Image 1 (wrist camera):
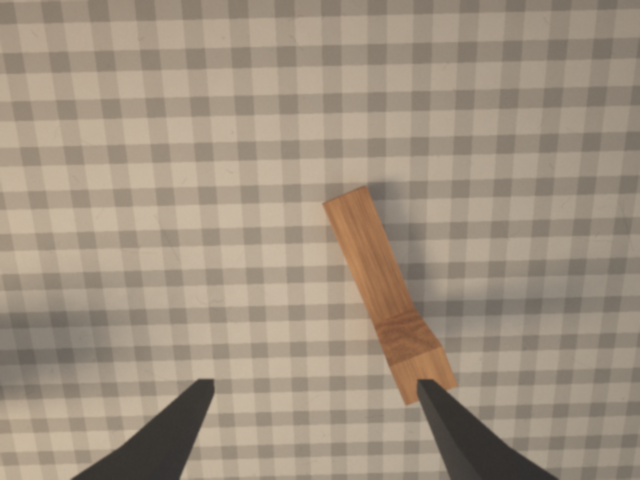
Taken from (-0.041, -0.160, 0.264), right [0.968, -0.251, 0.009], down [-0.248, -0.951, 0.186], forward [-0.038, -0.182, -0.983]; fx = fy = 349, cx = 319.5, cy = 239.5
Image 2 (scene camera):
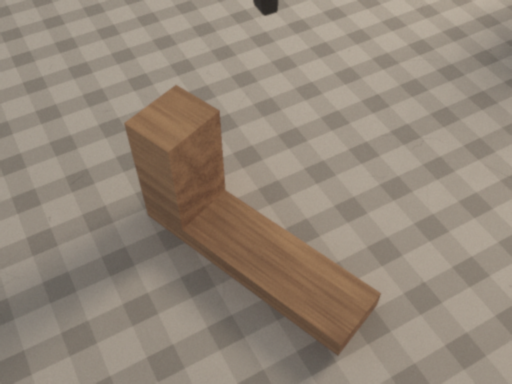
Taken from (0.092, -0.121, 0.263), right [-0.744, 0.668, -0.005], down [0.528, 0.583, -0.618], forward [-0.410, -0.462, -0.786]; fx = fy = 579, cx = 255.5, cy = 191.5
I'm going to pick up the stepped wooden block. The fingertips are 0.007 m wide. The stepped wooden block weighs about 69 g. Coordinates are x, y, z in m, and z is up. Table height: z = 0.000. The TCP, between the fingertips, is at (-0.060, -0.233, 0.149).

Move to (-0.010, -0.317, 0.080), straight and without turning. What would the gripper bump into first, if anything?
Nothing

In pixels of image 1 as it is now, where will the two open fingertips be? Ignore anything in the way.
(371, 420) and (494, 419)

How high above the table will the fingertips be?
0.080 m

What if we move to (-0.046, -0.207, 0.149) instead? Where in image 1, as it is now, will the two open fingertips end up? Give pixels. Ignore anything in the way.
(231, 311) and (442, 312)

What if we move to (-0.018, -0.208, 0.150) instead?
(307, 294) and (521, 295)

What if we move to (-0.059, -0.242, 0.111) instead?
(246, 353) and (401, 354)

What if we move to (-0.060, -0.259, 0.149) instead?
(235, 444) and (430, 444)

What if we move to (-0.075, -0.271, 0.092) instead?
(240, 390) and (375, 390)

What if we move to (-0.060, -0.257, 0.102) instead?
(254, 371) and (399, 371)

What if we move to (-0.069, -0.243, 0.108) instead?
(227, 357) and (379, 357)
